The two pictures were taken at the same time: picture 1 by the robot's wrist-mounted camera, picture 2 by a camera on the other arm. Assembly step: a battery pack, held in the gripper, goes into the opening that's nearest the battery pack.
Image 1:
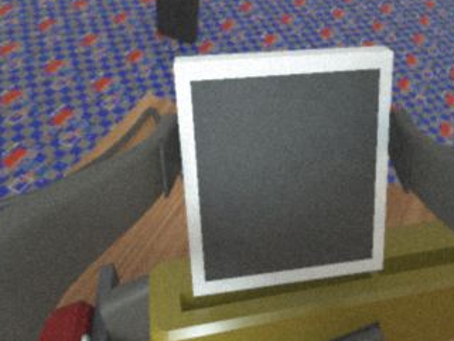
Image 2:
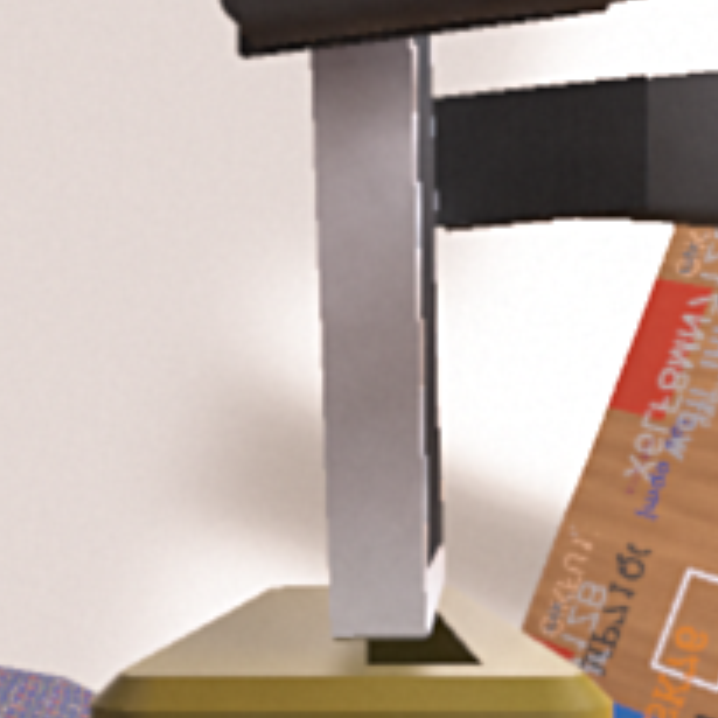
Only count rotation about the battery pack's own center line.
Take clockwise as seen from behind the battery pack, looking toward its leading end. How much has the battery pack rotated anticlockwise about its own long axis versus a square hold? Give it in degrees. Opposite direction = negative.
10
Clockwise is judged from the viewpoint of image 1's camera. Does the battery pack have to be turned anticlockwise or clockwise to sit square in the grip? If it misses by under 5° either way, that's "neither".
clockwise
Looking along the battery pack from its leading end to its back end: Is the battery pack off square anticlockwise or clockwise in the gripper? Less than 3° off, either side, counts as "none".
clockwise
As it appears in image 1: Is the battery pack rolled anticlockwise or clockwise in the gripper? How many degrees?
10° anticlockwise
